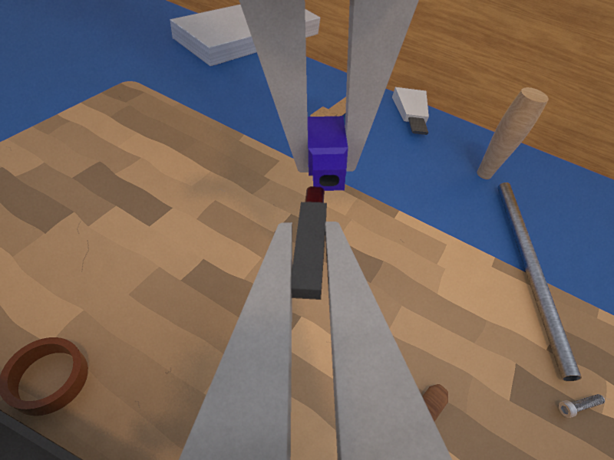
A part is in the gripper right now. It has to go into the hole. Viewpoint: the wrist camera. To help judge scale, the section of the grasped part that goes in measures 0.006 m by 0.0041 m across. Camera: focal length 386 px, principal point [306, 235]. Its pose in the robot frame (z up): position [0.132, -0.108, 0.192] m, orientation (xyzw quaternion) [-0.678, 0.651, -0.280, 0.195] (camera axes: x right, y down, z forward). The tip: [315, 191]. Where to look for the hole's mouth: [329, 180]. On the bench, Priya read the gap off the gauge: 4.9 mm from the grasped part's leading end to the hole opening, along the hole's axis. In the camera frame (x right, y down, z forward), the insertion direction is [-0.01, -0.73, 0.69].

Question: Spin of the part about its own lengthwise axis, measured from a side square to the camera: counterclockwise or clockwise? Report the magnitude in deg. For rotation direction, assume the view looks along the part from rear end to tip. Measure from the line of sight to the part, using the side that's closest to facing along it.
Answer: 4° counterclockwise
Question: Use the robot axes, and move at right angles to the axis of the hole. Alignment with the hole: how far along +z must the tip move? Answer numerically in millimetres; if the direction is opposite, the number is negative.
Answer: 1.0
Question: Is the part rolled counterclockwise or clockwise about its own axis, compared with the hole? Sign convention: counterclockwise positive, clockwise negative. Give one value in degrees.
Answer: 0
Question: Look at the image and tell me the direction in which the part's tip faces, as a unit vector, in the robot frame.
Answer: [1.00, -0.09, -0.04]
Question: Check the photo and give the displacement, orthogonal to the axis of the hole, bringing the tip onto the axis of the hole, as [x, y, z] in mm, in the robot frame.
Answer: [0.1, -4.7, 1.0]
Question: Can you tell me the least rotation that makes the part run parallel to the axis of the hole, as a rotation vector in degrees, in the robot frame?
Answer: [0, 2, 5]
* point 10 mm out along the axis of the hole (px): [330, 200]
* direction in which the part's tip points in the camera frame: [0.08, -0.74, 0.67]
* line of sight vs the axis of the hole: 39°
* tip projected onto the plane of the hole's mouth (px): [315, 181]
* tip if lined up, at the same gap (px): [330, 190]
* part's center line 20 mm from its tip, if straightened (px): [317, 235]
